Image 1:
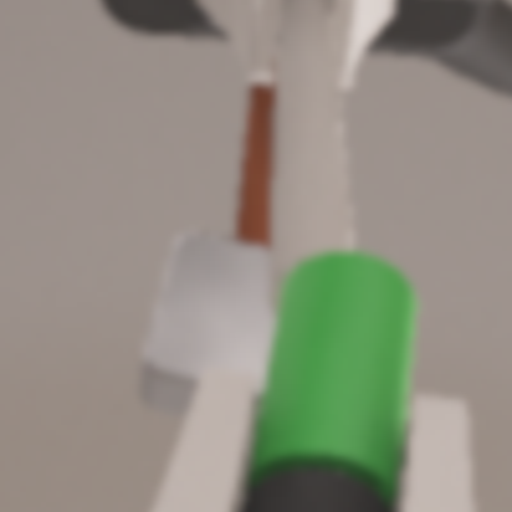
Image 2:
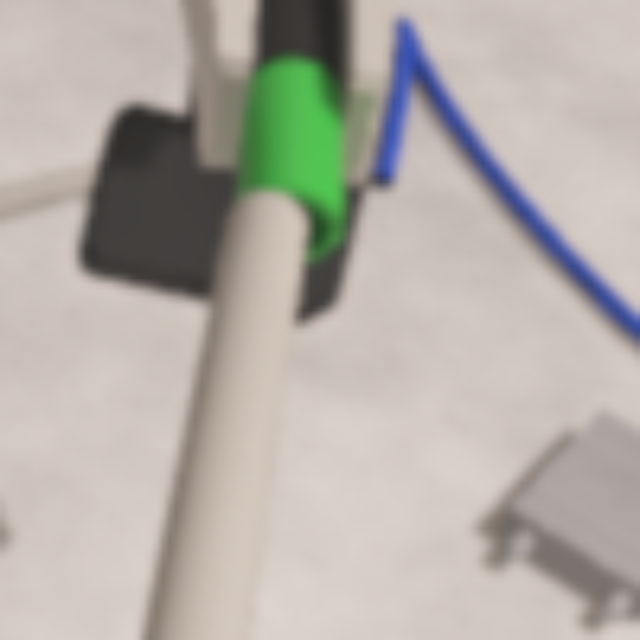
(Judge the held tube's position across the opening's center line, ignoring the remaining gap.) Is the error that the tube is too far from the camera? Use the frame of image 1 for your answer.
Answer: Yes

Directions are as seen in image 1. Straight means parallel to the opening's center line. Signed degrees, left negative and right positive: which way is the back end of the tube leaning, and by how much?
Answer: -5°

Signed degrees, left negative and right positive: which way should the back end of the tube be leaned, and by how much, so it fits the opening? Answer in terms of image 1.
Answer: +5°

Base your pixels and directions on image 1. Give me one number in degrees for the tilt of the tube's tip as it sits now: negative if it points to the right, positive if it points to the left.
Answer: -5°

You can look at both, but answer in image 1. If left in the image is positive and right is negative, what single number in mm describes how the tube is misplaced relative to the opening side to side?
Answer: +3 mm

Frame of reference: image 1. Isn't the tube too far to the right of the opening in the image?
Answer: No

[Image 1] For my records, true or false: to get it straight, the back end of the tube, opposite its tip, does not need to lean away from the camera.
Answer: True
